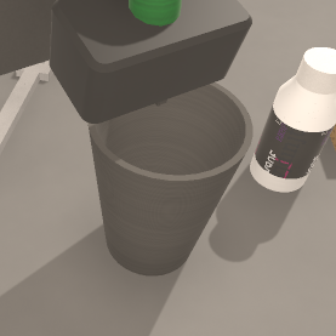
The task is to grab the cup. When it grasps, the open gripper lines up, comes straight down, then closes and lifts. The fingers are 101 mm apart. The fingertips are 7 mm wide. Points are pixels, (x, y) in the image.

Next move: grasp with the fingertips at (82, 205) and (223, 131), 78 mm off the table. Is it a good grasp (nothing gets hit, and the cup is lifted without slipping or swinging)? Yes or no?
Yes
